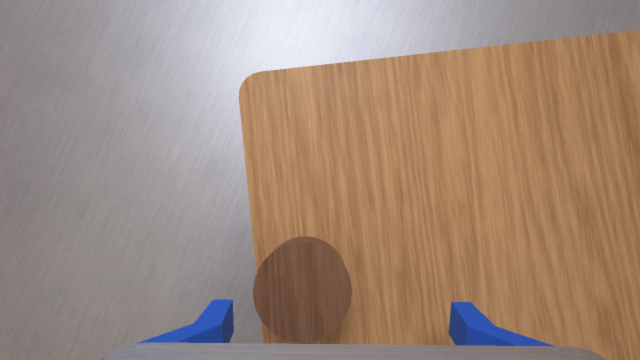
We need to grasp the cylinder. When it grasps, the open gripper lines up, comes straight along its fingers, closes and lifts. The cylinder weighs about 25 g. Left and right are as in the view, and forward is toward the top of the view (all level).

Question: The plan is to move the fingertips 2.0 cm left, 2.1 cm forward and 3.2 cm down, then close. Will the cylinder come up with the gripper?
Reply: Yes

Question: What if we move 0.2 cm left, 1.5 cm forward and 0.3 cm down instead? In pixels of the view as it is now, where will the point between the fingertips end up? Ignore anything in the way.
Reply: (336, 277)
